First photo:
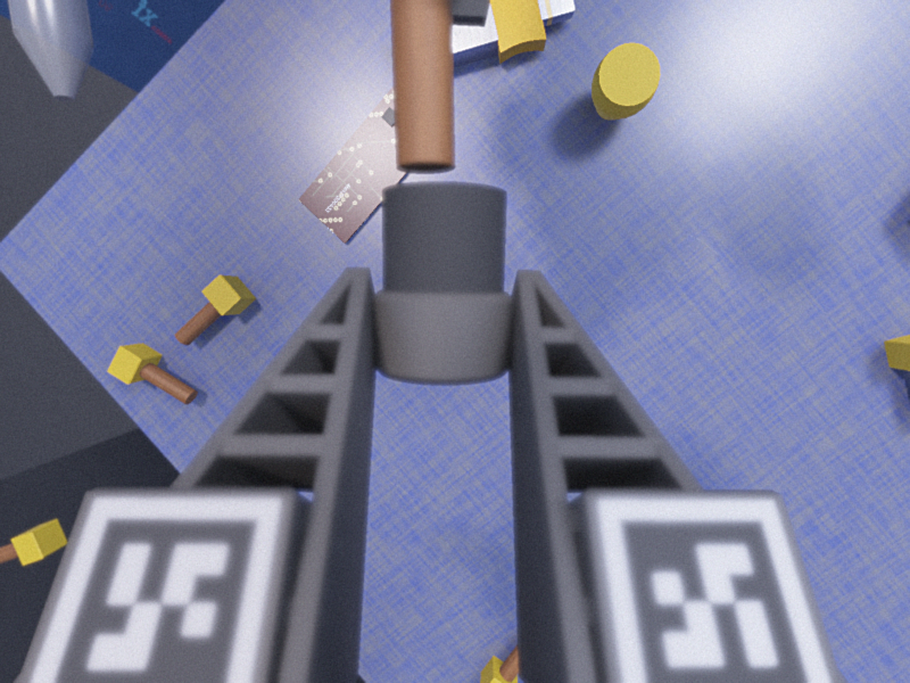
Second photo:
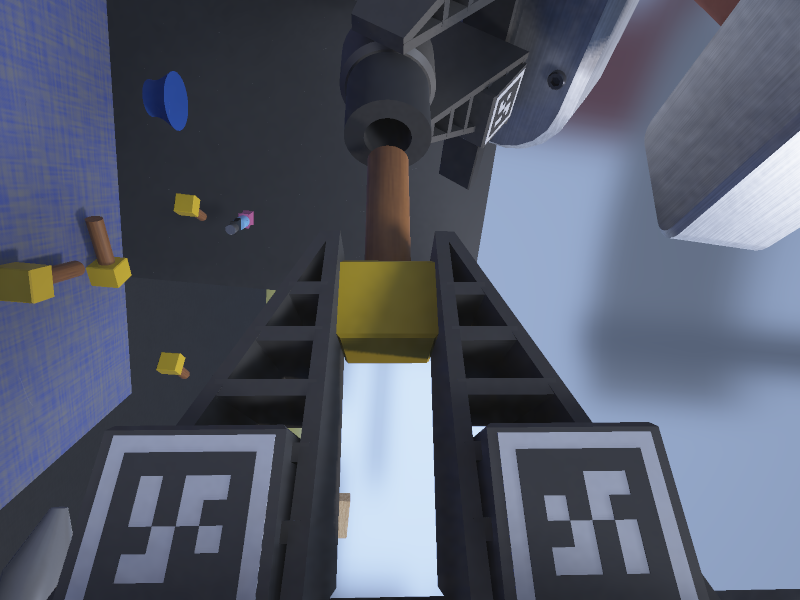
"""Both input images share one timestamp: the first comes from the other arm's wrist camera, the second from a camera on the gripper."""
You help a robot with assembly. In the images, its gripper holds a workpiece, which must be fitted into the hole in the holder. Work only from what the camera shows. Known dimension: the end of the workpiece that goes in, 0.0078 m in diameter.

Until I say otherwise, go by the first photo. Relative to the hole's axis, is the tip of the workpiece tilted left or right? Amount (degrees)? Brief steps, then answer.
Tip at (425, 168)
10 mm back along its center line: (423, 86)
If it were straight, that would be at (426, 86)
The difference has a component of 2.8 px left
At about 7.8 px/mm, that's 2.8 / 7.8 = 0.4 mm
Its rear end leans asin(0.4 / 10) = 2° that way, so its tip points right
Final answer: right, 2 deg

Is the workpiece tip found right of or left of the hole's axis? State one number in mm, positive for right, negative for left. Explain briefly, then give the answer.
Tip at (425, 168), hole at (444, 193)
Gap along the axis ≈ 3.2 mm
Pushed straight in, it lands at (425, 193)
Its miss has a component of 19.0 px left
Scale that way ≈ 7.54 px/mm
Offset = 19.0 / 7.54 = 2.5 mm
Final answer: -2.5
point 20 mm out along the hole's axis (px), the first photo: (446, 29)
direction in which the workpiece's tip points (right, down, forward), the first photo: [0.02, 0.99, 0.15]
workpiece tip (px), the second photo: (387, 161)
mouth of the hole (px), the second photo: (387, 138)
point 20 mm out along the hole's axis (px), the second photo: (387, 225)
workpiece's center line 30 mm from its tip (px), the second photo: (387, 306)
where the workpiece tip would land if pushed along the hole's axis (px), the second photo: (387, 148)

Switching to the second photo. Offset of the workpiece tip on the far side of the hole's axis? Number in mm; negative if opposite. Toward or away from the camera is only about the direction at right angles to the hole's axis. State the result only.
2.5

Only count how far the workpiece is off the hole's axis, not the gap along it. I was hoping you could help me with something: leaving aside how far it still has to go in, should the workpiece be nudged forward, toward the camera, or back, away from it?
forward
